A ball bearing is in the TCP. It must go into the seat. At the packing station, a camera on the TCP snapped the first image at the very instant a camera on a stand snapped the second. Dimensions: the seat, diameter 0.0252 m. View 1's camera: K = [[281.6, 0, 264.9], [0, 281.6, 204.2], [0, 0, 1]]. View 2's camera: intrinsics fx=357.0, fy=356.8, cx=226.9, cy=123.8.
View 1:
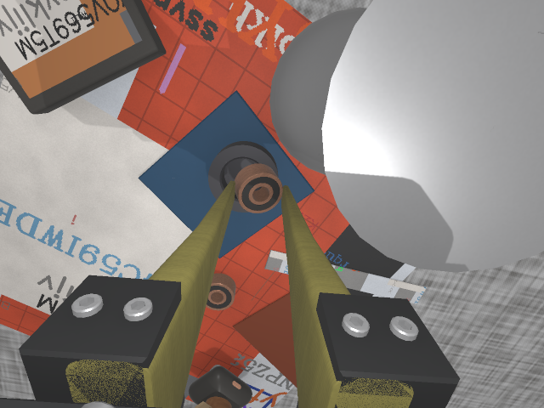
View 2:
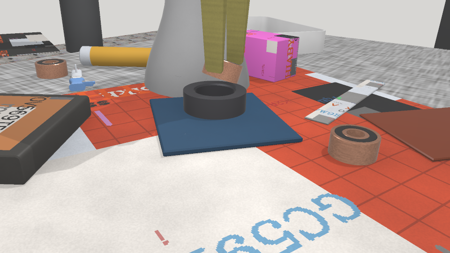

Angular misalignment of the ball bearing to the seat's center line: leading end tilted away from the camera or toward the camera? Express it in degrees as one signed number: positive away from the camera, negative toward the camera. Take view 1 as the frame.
-8.0

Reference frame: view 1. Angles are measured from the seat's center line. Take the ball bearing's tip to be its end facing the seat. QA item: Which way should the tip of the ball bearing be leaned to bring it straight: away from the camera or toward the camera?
The tip should be leaned 8.0° away from the camera.

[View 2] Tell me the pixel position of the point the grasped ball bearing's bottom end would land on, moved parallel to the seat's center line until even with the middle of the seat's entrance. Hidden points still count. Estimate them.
[219, 86]

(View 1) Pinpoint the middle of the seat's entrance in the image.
[243, 180]

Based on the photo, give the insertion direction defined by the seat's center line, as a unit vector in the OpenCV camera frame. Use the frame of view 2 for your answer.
[-0.03, 0.92, 0.39]

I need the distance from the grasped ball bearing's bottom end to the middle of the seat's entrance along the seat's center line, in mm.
6.0 mm

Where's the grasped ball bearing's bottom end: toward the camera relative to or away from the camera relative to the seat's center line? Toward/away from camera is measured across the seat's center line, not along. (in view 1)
Toward

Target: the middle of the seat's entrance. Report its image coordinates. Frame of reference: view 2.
[214, 89]

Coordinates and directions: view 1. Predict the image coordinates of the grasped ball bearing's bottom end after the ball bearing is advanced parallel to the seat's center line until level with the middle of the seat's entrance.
[255, 180]

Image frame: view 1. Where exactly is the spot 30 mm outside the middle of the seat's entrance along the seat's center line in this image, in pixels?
[238, 199]

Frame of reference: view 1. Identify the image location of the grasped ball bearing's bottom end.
[255, 183]

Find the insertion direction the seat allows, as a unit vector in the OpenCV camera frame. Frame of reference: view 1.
[0.01, -0.38, 0.92]

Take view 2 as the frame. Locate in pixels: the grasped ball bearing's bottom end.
[219, 77]

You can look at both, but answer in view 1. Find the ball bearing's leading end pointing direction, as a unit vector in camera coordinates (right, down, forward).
[-0.28, -0.54, 0.80]

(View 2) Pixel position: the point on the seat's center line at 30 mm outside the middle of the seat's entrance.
[215, 41]

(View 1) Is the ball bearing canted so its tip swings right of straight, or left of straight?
Left

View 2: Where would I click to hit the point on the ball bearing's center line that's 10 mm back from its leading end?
[224, 62]

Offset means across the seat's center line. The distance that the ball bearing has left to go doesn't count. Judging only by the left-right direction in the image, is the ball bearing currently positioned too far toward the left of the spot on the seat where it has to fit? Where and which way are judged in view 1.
No

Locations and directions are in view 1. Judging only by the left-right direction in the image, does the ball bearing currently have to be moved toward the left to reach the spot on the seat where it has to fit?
Yes

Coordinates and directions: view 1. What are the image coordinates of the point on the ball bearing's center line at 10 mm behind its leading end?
[260, 192]
